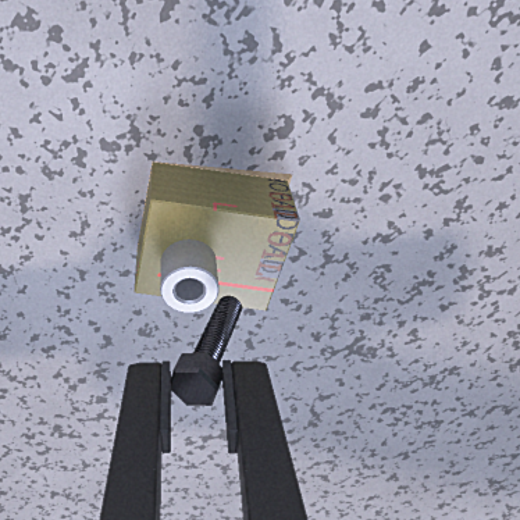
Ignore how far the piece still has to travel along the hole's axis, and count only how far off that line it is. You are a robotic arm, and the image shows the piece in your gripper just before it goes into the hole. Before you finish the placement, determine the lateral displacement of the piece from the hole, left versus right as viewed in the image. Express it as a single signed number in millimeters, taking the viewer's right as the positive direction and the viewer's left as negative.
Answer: +9.2 mm
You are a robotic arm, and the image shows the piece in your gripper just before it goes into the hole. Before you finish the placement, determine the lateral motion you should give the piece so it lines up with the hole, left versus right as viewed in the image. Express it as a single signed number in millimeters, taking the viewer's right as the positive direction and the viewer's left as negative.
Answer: -9.2 mm
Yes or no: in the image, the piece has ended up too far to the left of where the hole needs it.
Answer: No
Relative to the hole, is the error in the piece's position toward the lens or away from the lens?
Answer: Away from the lens
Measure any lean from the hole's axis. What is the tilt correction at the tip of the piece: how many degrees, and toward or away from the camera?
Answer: 8° toward the camera
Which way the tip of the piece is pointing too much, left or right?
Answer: It points too much to the right.
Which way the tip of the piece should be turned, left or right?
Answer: It should be turned to the left.
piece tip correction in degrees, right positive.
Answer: -18
